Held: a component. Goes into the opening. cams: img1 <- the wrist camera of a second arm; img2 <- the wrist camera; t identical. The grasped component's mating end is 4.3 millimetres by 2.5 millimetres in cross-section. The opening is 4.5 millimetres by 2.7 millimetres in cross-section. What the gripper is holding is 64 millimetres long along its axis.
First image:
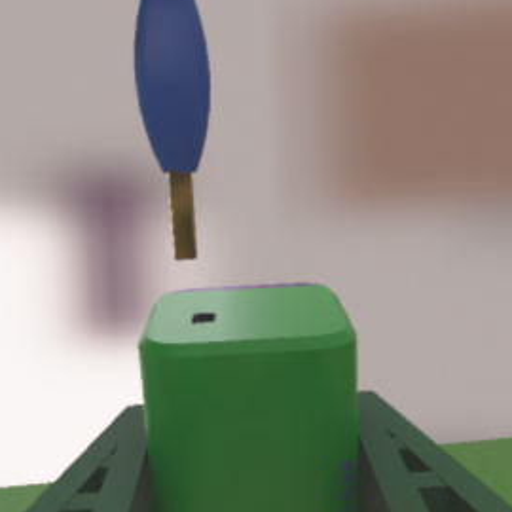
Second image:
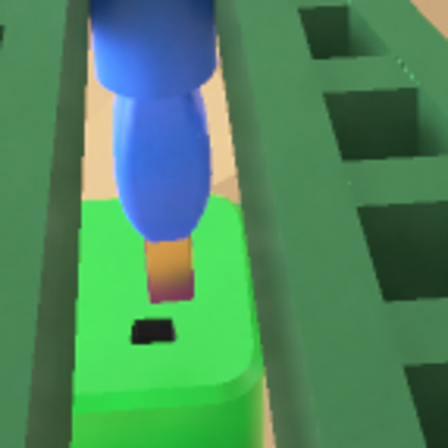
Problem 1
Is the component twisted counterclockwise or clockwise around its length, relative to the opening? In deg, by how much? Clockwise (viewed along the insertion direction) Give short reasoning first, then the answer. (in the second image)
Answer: Across its tip, its midline runs from [148, 293] to [193, 288]
Matched to the opening, that would run from [148, 292] to [193, 289]
So it's rolled about 1° counterclockwise
=> counterclockwise, 1°
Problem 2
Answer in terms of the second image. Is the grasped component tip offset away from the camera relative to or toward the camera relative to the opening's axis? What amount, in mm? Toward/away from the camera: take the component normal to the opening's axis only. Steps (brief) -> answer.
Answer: The second image: tip at [171, 291], opening at [153, 330]
The first image: tip at [186, 256], opening at [203, 318]
Let g be the gap along the axis, d the offset away from the second image's camera, and s the offset to the right in the second image
s ≈ 1.9 mm
In the second image it looks 3.2 mm out along the axis: 0.57 g + 0.82 d - 0.01 s = 3.2
In the first image it looks 6.8 mm out along the axis: 0.97 g - 0.01 d - 0.26 s = 6.8
Solving: g = 7.5 mm, d = -1.3 mm
=> toward, 1.3 mm
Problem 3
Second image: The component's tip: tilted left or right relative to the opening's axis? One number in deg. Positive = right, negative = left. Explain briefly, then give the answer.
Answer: Tip at [171, 291]
30 mm back along its center line: [155, 52]
If it were straight, that would be at [160, 53]
The difference has a component of 5.0 px left
At about 12.35 px/mm, that's 5.0 / 12.35 = 0.4 mm
Its back end leans asin(0.4 / 30) = 1° that way, so its tip points right
=> 1
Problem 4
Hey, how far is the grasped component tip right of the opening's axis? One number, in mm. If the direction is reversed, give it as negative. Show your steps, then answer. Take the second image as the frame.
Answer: Tip at [171, 291], opening at [153, 330]
Gap along the axis ≈ 7.6 mm
Pushed straight in, it lands at [173, 341]
Its miss has a component of 19.6 px right
Scale that way ≈ 10.45 px/mm
Offset = 19.6 / 10.45 = 1.9 mm
=> 1.9
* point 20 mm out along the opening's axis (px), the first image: [190, 139]
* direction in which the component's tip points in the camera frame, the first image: [0.04, 0.96, 0.28]
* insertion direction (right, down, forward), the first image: [0.04, 0.95, 0.29]
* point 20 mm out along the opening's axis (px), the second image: [145, 189]
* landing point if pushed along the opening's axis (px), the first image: [191, 323]
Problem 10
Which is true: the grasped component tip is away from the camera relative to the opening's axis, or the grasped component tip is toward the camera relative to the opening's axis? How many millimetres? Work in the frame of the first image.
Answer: toward, 1.8 mm
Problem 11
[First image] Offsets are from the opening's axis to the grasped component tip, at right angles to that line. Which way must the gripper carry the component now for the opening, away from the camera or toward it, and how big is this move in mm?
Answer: Away from the camera, 1.8 mm.
